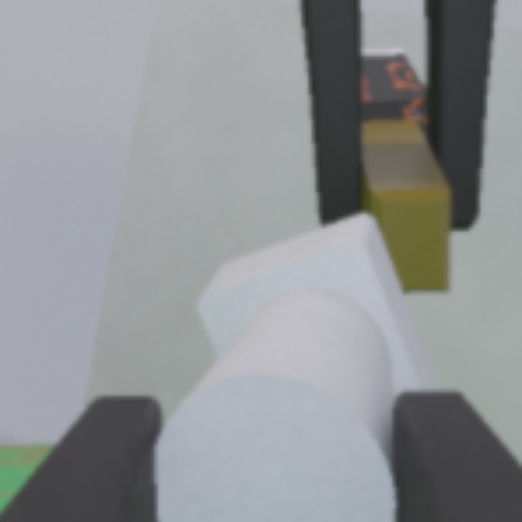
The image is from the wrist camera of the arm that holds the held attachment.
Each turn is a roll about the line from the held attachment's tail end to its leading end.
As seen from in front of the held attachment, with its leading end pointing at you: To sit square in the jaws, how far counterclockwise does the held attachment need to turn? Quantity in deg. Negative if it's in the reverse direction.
+21
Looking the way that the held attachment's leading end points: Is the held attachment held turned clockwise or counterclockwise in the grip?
Counterclockwise
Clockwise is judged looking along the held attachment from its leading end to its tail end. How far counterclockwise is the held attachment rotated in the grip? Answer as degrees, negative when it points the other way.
-21
